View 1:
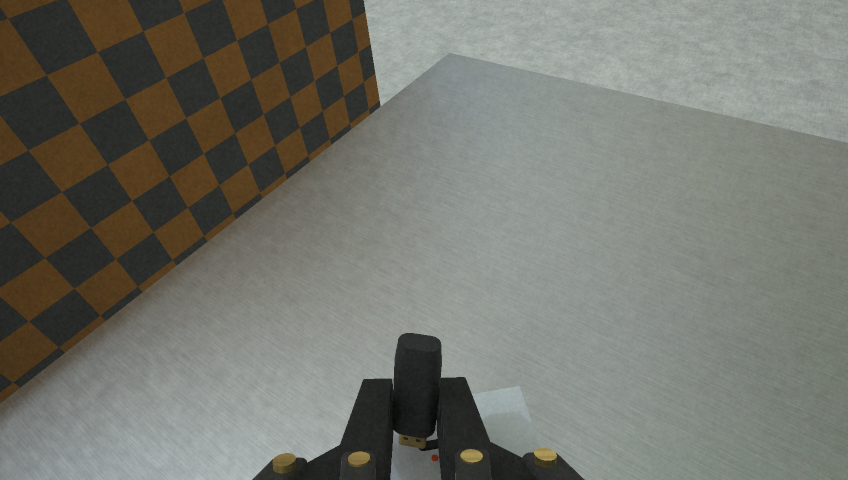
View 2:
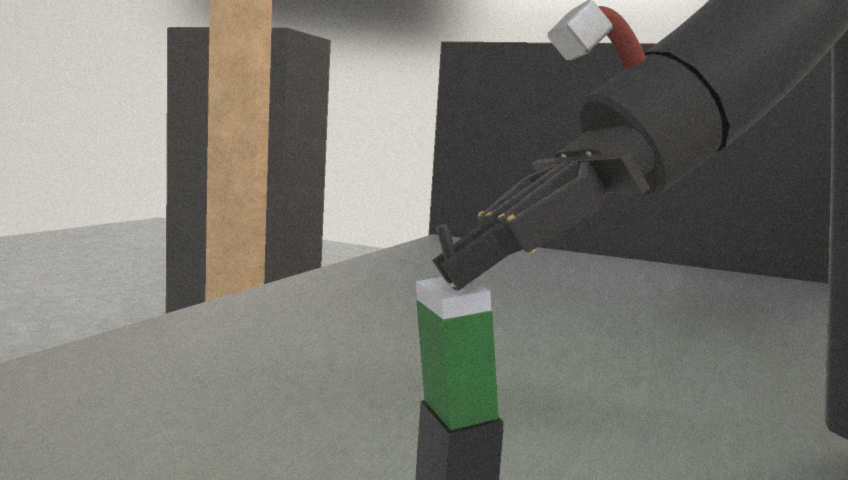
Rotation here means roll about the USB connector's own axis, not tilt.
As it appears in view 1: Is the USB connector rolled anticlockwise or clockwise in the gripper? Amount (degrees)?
clockwise, 10°
